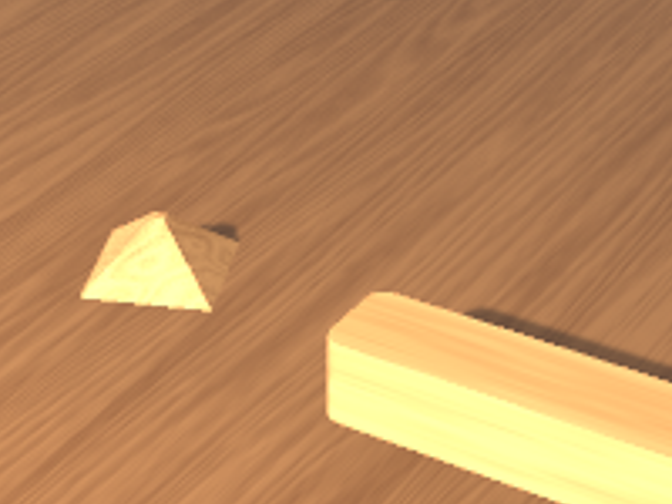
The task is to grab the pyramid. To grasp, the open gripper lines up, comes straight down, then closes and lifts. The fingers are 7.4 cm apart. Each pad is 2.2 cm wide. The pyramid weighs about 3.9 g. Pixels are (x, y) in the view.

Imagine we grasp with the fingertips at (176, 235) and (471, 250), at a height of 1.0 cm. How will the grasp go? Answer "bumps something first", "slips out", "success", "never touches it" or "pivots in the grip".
bumps something first
